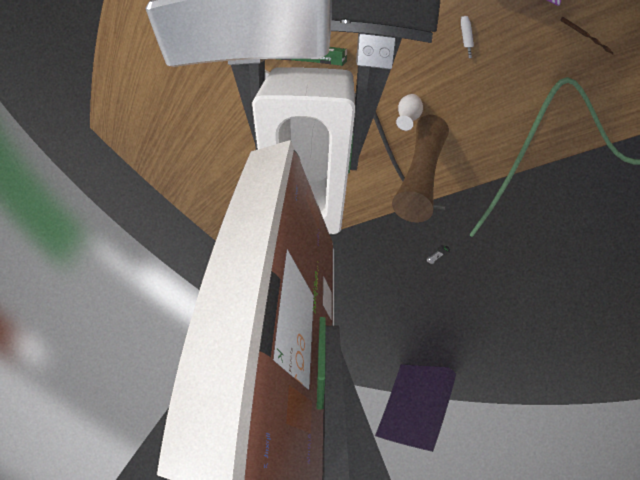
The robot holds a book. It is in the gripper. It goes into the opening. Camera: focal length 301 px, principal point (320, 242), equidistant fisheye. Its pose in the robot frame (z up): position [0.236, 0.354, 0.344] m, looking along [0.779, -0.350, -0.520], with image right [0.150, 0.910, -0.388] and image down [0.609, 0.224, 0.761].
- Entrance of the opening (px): (303, 177)
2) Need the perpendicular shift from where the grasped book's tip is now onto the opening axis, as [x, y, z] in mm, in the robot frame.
[5.7, -1.3, 0.4]
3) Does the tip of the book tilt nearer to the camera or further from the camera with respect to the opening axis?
Further
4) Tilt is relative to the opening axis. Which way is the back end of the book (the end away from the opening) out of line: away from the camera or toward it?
Toward it
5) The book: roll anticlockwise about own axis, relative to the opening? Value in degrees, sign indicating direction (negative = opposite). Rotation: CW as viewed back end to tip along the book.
18.4
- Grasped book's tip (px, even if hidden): (297, 207)
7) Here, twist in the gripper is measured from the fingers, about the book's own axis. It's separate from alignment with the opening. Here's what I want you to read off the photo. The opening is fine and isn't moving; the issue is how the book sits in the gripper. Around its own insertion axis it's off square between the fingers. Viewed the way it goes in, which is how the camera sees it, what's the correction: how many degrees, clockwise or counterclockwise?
17.6 degrees clockwise
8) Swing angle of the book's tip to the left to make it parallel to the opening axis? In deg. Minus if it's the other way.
-1.4
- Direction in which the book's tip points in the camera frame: [0.03, -0.73, 0.69]
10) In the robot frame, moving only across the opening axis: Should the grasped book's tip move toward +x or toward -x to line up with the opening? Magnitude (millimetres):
5.7 mm +x
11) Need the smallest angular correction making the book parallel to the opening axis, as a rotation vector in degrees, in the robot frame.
[3, 5, -2]
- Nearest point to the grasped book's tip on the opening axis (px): (297, 216)
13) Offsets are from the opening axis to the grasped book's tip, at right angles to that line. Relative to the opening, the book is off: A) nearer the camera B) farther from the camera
A
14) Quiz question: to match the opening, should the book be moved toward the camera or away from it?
Away from it
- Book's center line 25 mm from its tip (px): (292, 248)
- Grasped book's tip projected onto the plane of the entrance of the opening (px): (304, 168)
